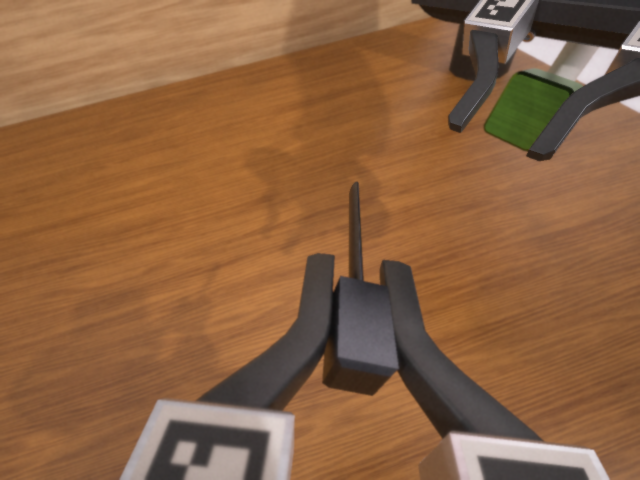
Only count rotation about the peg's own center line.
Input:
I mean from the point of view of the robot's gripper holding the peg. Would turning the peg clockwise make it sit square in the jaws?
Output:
no

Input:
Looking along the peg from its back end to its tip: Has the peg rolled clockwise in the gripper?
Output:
yes

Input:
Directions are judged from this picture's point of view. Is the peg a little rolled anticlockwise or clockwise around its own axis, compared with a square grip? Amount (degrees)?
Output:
10° clockwise
